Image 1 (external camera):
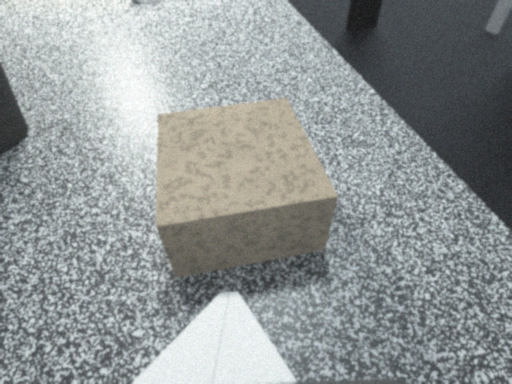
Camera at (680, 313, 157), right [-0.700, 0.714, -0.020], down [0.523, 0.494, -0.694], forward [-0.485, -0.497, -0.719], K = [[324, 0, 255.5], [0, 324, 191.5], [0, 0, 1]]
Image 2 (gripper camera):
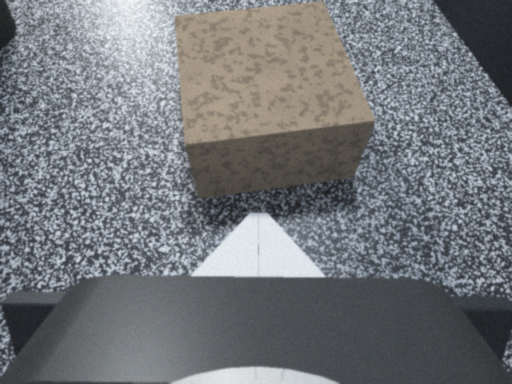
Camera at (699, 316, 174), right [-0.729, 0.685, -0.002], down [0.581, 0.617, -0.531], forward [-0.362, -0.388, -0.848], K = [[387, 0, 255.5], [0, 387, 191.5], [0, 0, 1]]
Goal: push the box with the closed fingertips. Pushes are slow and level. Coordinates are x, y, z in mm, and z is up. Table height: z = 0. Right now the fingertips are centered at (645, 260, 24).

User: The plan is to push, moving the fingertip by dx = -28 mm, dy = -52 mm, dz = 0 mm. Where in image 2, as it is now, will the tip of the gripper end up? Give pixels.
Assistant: (228, 124)

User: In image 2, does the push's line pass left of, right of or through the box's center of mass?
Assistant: Left of it

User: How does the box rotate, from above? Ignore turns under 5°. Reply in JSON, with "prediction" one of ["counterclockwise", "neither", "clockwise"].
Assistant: {"prediction": "clockwise"}

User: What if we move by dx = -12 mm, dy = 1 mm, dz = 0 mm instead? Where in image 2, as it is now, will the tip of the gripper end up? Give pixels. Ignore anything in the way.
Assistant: (280, 208)

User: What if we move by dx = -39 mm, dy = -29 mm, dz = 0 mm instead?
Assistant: (275, 137)

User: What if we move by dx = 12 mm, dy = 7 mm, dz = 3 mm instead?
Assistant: (249, 249)

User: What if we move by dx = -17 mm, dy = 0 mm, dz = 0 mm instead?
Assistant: (286, 200)

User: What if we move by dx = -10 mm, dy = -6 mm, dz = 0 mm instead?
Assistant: (265, 200)

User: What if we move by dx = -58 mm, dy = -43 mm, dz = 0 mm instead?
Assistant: (282, 104)
